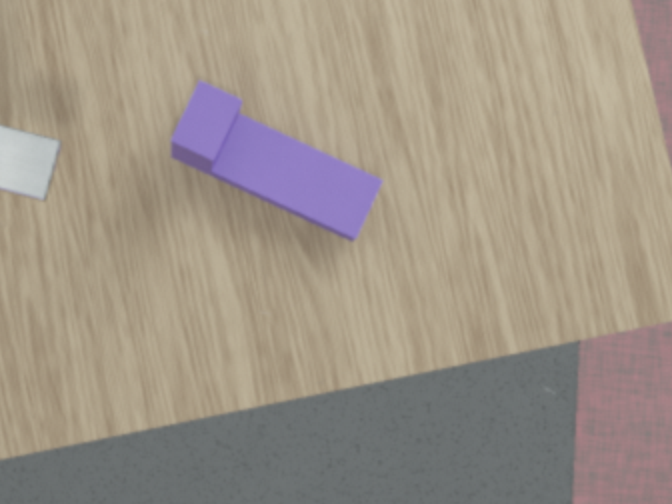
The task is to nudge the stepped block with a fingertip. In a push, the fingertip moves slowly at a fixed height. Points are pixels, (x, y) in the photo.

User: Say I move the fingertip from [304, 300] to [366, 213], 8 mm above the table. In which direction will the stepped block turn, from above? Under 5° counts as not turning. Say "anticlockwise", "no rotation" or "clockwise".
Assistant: anticlockwise
